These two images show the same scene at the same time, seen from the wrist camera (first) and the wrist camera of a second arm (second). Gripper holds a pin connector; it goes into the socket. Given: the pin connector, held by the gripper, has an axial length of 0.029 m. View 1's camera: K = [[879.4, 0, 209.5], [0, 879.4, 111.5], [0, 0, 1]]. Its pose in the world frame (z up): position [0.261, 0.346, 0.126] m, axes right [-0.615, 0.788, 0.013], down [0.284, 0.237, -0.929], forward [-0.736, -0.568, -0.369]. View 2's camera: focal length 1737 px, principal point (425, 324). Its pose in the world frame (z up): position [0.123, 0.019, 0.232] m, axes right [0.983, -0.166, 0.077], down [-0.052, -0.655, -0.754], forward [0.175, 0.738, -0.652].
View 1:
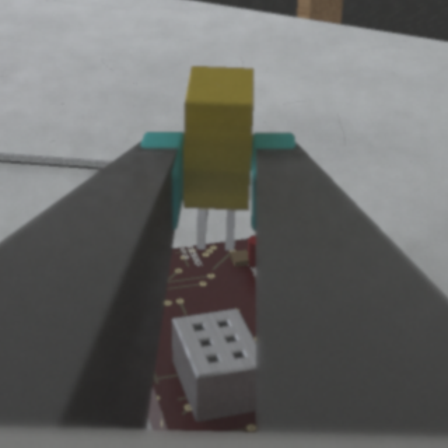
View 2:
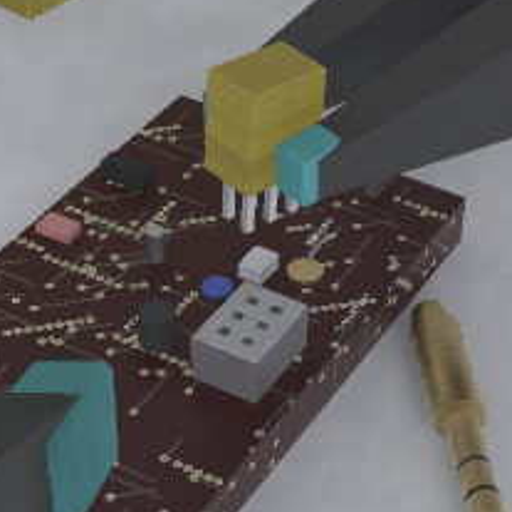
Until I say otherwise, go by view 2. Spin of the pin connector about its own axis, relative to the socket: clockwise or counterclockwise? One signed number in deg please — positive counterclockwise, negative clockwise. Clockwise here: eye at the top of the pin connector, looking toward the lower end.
-18.5
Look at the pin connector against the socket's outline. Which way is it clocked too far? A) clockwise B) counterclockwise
A
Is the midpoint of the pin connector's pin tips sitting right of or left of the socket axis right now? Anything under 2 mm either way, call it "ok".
ok
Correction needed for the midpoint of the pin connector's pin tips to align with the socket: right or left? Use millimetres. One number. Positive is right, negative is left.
-1.4
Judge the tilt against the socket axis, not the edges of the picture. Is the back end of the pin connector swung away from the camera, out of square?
Yes
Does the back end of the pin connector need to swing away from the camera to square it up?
No
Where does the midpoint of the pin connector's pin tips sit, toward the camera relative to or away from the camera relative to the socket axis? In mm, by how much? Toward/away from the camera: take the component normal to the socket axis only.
Away, 0.2 mm
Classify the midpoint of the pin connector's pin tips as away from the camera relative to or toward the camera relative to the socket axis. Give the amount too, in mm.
Away, 0.2 mm
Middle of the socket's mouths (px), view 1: (218, 340)
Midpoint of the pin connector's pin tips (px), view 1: (216, 231)
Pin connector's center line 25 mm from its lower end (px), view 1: (220, 106)
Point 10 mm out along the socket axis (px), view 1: (219, 295)
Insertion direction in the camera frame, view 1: [-0.01, 0.93, 0.37]
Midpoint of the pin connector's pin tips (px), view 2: (259, 212)
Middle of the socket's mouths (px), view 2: (250, 319)
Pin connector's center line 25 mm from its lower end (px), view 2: (266, 89)
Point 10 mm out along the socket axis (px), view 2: (250, 277)
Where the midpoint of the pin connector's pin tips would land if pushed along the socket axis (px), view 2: (257, 318)
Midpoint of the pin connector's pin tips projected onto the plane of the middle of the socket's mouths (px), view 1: (214, 343)
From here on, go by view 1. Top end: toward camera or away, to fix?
away
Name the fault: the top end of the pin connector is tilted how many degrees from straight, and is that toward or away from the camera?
2.7 degrees toward the camera
